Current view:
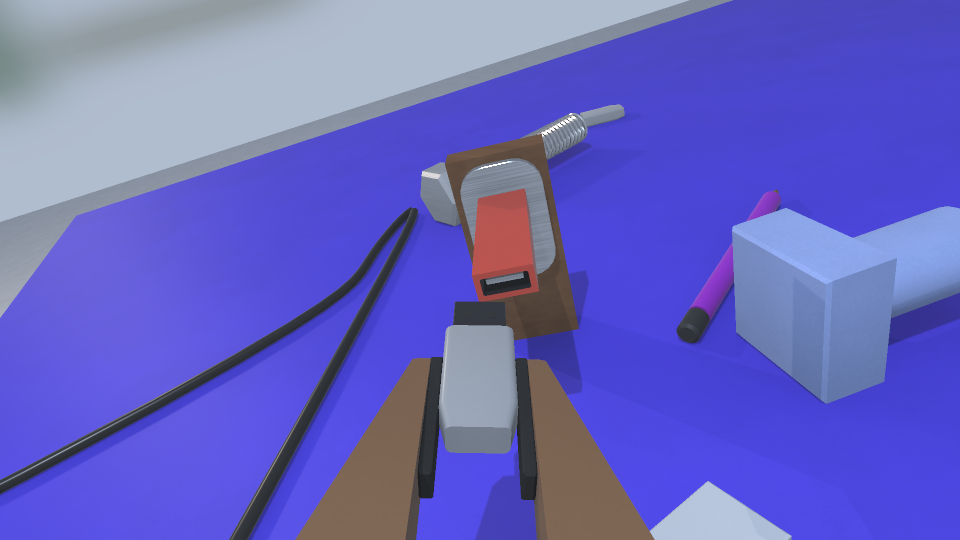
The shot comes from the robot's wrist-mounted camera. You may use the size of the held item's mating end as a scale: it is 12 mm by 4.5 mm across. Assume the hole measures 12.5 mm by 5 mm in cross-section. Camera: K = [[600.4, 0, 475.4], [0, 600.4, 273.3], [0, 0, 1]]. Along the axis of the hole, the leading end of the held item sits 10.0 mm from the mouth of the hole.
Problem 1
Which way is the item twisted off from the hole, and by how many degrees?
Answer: Clockwise, 14.0°
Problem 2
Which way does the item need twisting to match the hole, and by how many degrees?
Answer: Counterclockwise, 14.0°
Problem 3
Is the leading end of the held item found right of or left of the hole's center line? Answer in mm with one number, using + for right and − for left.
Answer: -6.2
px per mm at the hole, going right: 4.0
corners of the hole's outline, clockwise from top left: (479, 279), (527, 270), (531, 287), (483, 296)
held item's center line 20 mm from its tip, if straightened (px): (477, 359)
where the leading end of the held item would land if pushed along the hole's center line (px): (480, 287)
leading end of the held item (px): (479, 308)
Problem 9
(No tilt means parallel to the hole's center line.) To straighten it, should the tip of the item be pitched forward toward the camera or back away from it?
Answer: The tip should be pitched back away from the camera.
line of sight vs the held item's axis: 34.4 deg
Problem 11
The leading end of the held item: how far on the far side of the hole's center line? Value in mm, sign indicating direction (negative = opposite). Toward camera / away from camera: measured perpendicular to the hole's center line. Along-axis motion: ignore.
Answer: 1.4
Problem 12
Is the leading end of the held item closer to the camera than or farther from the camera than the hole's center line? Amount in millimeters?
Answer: 1.4 mm farther
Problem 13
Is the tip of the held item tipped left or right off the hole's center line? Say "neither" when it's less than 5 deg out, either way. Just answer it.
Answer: neither
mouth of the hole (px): (505, 283)
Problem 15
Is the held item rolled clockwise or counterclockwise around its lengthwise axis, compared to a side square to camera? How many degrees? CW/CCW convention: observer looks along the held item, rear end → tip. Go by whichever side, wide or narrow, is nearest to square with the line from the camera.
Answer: 0.0 deg
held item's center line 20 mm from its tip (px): (479, 362)
